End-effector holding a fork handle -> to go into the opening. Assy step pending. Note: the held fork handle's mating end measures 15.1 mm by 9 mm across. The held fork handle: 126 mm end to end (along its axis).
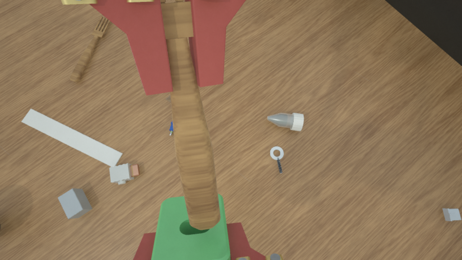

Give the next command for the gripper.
Shift the fork handle 5.2 mm left and 5.6 mm away from the camera. Then push it straight in.
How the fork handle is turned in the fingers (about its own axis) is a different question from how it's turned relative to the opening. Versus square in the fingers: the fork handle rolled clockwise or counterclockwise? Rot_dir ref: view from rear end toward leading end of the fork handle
Clockwise
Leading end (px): [205, 224]
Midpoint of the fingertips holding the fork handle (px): [183, 85]
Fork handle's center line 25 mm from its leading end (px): [199, 186]
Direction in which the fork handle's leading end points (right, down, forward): [0.06, 0.87, 0.49]
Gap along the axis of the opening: 5.6 mm
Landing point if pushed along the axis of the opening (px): [206, 232]
